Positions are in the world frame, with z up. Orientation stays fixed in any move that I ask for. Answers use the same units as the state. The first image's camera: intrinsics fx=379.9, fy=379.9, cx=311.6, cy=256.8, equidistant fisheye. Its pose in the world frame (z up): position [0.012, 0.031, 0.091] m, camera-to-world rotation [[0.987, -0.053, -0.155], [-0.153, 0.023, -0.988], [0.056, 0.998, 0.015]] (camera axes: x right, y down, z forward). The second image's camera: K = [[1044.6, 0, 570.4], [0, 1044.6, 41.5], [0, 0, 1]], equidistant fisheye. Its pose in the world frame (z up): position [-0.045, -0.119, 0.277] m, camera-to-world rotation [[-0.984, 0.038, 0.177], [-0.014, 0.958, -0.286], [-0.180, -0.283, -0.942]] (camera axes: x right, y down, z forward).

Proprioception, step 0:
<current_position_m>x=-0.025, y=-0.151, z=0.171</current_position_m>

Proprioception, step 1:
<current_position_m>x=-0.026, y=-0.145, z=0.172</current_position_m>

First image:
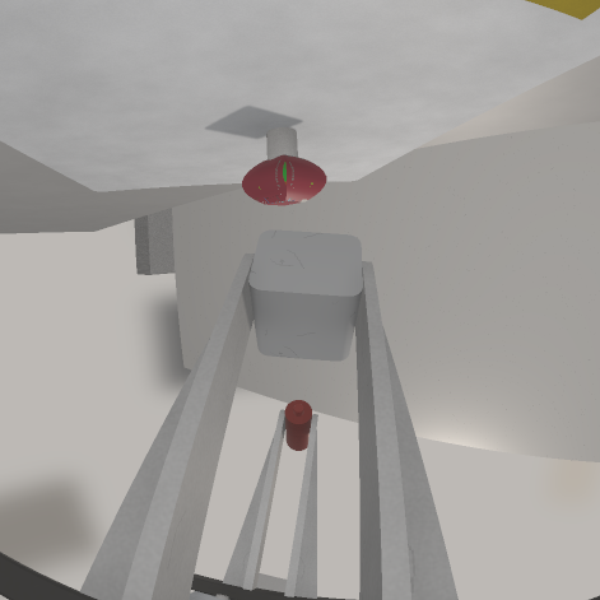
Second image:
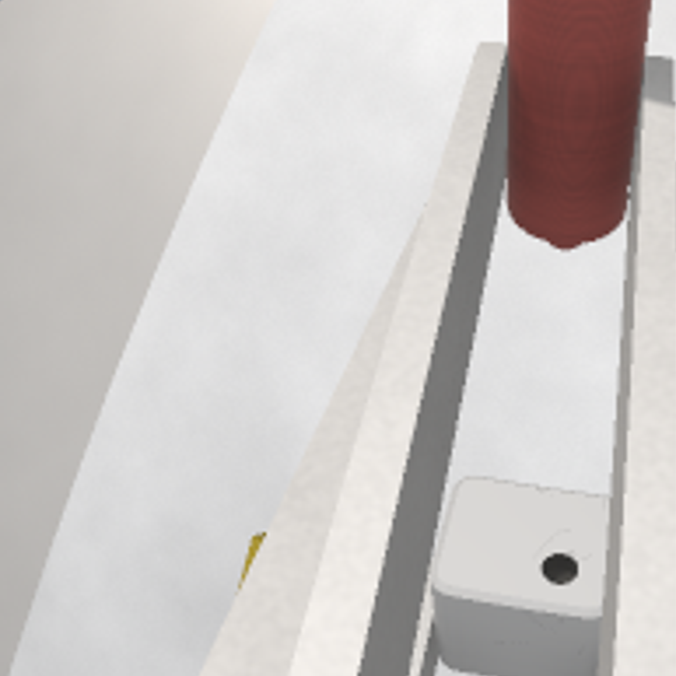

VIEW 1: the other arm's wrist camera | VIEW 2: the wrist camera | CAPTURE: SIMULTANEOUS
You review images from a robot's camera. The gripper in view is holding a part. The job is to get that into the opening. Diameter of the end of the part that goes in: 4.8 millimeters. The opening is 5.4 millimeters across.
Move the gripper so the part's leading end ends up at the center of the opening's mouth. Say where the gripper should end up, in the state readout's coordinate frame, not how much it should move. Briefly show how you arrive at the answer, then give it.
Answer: Now at x=-0.026, y=-0.145, z=0.172
Move by x=0.008, y=0.047, z=-0.045
x: -0.026 + 0.008 = -0.018
y: -0.145 + 0.047 = -0.098
z: 0.172 - 0.045 = 0.127
Answer: x=-0.018, y=-0.098, z=0.127

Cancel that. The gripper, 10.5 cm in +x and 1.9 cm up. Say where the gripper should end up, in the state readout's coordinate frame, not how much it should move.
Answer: x=0.079, y=-0.145, z=0.191
